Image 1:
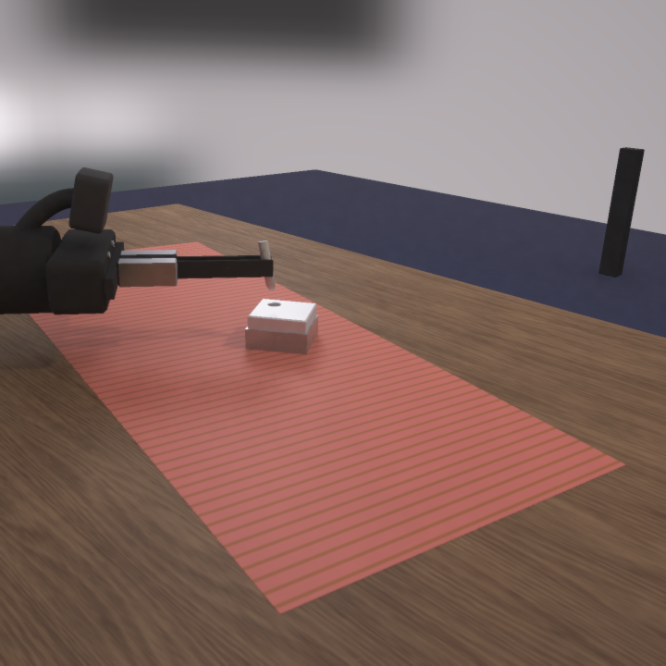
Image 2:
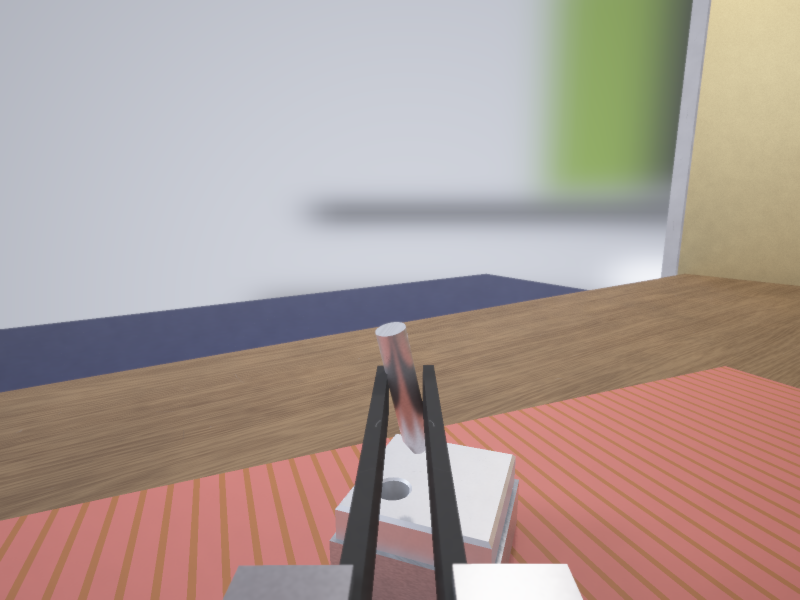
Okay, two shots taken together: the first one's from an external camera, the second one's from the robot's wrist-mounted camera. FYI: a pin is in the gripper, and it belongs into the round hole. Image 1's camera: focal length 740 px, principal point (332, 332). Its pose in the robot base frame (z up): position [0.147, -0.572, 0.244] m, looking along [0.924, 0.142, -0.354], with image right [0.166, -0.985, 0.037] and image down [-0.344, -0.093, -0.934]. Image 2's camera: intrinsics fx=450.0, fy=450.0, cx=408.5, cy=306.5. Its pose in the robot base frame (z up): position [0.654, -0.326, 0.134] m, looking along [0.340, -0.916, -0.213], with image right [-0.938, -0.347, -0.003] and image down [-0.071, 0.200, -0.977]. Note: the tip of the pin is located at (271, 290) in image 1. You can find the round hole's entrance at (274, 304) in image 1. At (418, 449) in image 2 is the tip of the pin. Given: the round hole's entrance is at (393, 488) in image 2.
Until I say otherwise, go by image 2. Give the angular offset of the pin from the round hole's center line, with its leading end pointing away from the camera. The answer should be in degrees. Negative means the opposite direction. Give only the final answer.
+10
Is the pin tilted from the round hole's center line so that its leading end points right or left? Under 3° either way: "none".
Right
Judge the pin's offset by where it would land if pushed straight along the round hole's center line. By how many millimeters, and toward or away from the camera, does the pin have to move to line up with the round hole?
3.0 mm away from the camera.
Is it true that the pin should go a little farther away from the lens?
Yes
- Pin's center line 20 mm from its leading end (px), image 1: (267, 265)
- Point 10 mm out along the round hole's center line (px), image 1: (274, 292)
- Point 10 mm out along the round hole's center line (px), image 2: (392, 458)
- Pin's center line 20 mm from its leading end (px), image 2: (405, 391)
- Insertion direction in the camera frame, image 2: [0.00, 0.98, 0.21]
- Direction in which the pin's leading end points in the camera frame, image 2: [0.19, 0.91, 0.37]
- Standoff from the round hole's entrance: 14.6 mm
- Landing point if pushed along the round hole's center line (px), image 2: (418, 494)
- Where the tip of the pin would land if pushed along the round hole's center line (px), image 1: (271, 307)
